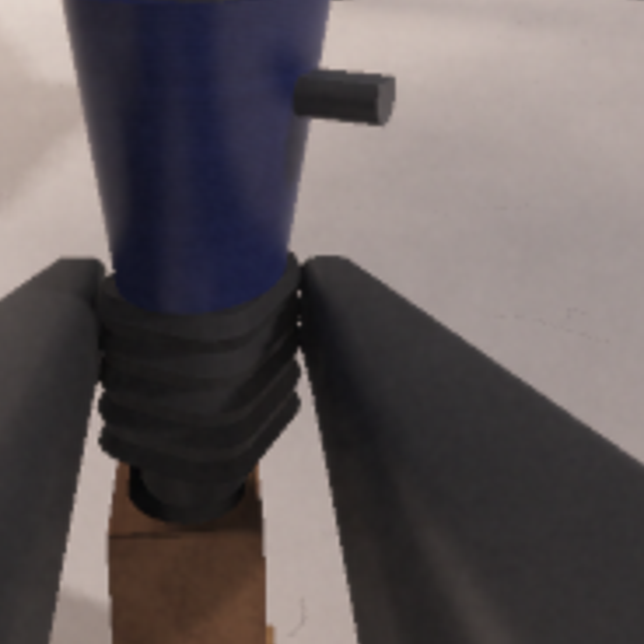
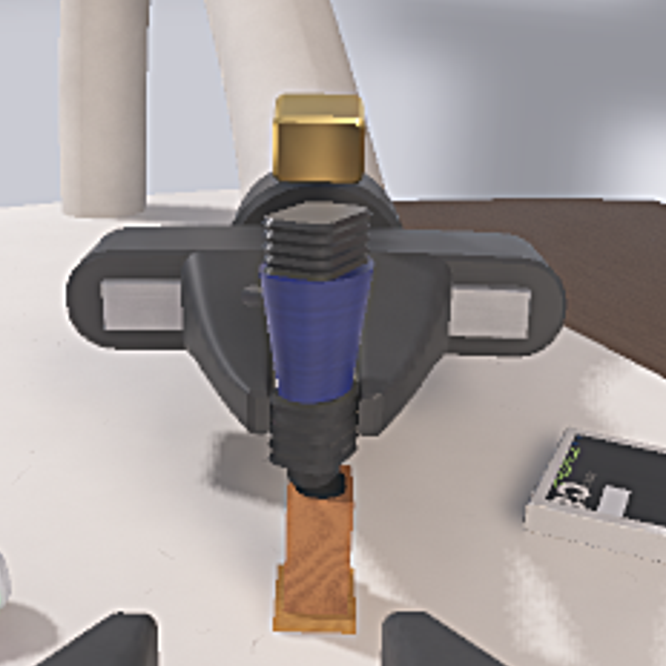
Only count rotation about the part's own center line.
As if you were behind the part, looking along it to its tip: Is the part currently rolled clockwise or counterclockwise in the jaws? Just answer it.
clockwise
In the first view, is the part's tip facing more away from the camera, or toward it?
away
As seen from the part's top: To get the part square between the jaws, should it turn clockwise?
no
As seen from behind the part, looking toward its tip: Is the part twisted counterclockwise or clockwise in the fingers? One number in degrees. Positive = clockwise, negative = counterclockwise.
27
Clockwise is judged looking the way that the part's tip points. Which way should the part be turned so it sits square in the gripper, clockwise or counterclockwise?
counterclockwise
